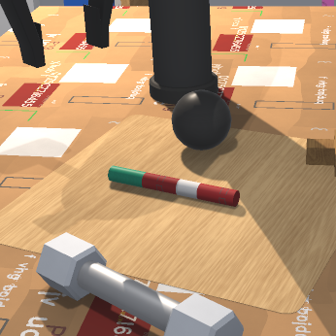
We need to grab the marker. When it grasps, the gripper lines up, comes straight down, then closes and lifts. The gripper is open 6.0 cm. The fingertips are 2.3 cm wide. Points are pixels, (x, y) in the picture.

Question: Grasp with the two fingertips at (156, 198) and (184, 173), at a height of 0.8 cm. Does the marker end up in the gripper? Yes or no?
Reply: Yes
